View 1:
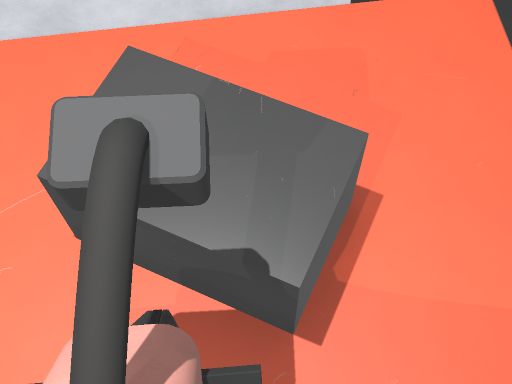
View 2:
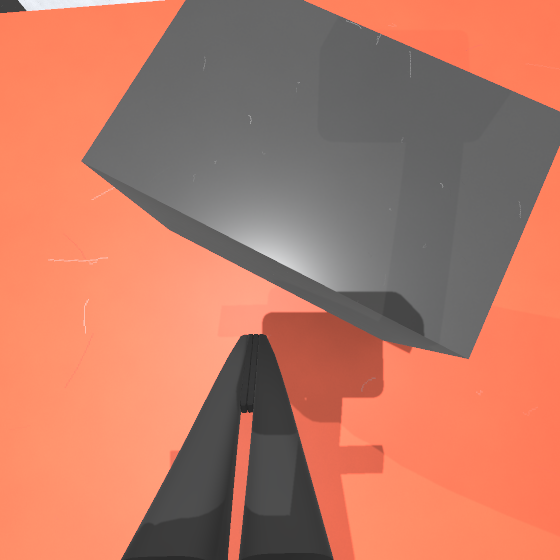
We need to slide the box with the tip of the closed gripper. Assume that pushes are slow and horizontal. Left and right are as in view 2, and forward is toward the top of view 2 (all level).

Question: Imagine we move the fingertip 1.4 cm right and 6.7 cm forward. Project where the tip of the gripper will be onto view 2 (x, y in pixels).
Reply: (286, 192)

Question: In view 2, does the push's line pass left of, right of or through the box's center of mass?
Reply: Left of it

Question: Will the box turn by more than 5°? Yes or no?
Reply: Yes

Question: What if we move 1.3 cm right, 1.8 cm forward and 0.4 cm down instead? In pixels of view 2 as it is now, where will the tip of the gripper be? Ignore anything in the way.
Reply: (284, 296)

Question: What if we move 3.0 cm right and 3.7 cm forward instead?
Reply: (320, 255)

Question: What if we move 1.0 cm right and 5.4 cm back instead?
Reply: (275, 470)

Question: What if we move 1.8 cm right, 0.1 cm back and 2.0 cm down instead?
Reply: (293, 336)

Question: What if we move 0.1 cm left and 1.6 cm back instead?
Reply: (250, 375)

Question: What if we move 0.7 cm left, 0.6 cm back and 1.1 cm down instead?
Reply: (240, 349)

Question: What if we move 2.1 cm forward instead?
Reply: (254, 290)
